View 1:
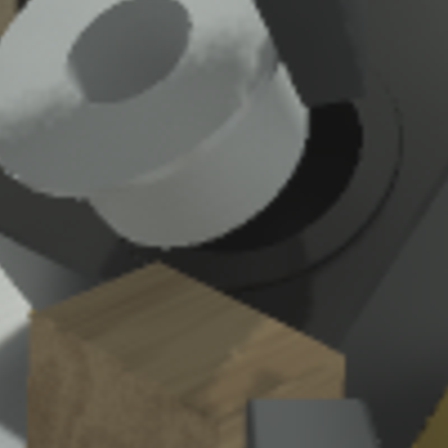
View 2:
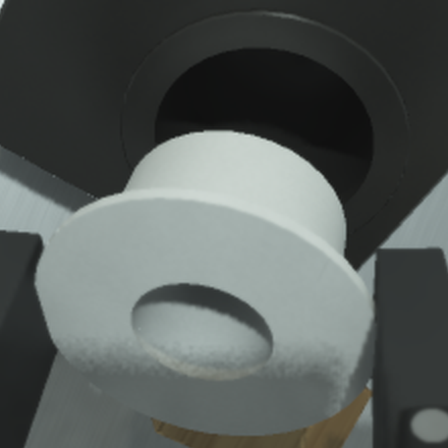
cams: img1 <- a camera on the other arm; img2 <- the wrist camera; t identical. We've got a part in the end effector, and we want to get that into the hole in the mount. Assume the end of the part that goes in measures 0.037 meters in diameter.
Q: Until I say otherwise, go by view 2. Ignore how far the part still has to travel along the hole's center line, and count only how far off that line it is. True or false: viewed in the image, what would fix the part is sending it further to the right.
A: True

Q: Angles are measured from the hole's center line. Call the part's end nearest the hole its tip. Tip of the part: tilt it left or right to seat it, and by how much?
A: Left by 4.3°

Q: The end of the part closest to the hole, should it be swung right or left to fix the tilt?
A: It should be swung left.

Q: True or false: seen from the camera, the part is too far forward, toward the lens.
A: False

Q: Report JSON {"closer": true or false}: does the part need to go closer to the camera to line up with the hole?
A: {"closer": true}

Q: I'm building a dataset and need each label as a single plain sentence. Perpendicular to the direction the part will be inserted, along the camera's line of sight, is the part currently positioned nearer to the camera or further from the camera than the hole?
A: It is positioned further from the camera.
